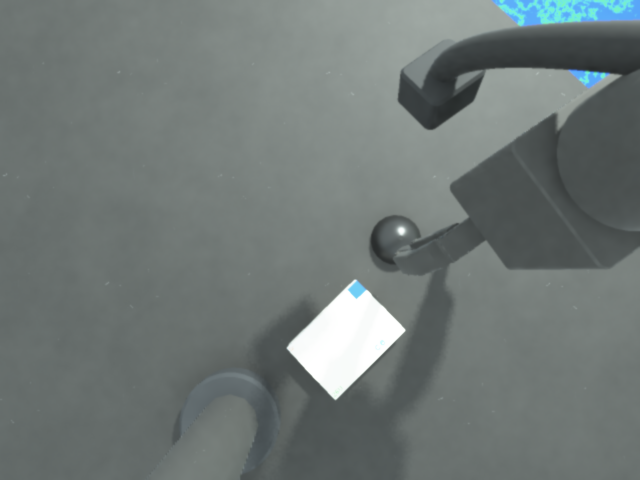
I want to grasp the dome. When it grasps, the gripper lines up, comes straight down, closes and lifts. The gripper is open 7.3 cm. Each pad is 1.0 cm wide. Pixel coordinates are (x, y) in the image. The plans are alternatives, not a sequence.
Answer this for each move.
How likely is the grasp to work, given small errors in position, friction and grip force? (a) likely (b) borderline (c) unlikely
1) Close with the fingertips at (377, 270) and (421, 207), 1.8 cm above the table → c
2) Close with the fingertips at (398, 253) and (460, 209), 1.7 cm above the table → c
